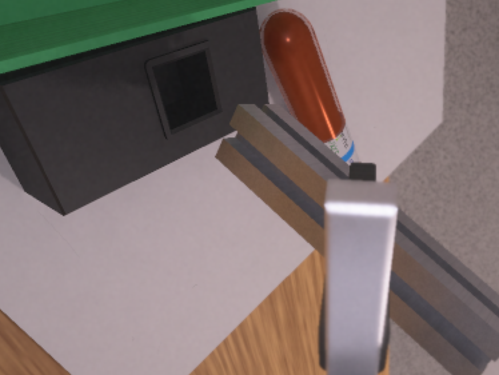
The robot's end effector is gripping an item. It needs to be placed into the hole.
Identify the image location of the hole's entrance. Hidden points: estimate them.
(190, 91)
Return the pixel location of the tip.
(247, 129)
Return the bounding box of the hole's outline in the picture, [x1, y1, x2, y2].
[155, 51, 219, 130]
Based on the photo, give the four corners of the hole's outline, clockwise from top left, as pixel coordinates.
(155, 69), (207, 51), (219, 110), (173, 130)
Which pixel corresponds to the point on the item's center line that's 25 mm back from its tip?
(300, 177)
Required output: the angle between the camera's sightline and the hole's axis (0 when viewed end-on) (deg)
39.2
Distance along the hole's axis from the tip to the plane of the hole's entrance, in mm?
26 mm
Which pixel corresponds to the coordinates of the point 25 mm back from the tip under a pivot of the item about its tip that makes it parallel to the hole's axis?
(304, 150)
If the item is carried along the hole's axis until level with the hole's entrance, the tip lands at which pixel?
(195, 110)
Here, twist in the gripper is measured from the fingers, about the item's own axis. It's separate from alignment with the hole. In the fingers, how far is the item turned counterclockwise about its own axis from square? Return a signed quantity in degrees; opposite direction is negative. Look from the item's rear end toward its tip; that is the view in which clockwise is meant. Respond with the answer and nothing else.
-22.1
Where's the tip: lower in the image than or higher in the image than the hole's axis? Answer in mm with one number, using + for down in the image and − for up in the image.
6
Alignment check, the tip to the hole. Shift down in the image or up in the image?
Up
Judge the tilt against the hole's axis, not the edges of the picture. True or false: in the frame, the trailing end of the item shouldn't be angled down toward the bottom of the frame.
True
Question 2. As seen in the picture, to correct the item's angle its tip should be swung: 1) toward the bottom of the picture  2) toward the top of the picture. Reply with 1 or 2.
1
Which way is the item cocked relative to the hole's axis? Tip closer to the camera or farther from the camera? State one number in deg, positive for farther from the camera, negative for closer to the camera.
-11.8
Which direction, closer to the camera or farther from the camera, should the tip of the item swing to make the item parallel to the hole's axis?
Farther
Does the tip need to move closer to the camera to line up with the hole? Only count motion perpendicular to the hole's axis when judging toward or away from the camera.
Yes
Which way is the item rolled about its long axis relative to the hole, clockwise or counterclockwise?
Clockwise
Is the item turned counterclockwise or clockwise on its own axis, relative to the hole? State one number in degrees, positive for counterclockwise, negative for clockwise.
-21.7
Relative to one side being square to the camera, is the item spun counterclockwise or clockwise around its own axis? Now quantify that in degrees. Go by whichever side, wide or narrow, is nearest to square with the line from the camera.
28.2° counterclockwise
